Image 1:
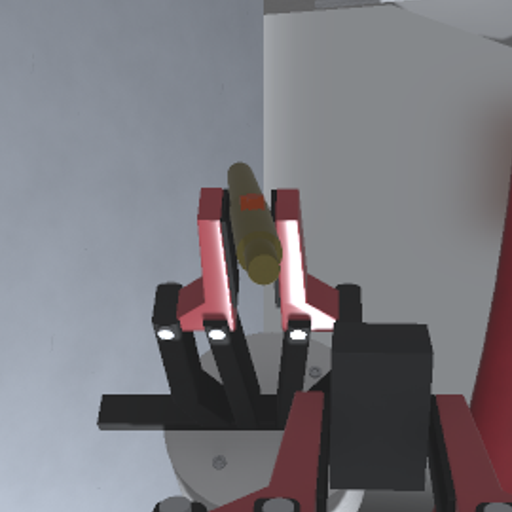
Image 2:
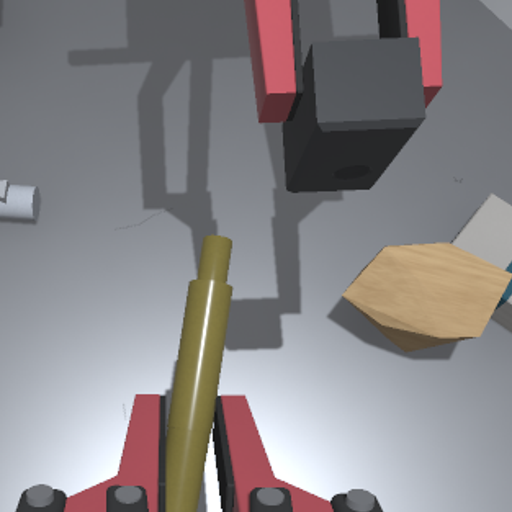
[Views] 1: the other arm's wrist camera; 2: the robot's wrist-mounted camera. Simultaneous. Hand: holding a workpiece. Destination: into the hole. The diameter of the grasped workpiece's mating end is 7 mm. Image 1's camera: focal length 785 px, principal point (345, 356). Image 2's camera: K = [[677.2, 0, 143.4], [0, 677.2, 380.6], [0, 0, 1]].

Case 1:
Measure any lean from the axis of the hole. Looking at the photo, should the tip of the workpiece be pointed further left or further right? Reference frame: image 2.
It should be pointed further left.
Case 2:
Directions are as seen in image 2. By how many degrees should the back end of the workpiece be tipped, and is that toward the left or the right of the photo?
11°, toward the right.
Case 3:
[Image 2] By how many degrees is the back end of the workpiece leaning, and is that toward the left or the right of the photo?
11°, toward the left.
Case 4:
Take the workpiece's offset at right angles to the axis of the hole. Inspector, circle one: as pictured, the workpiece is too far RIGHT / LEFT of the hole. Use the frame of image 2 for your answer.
Left
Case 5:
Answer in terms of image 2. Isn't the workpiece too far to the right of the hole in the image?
No
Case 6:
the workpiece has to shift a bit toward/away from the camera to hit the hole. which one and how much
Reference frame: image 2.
toward, 13.0 mm
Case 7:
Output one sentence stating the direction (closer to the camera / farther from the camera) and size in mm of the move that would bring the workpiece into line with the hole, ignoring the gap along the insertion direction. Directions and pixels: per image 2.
Move it 13.0 mm closer to the camera.
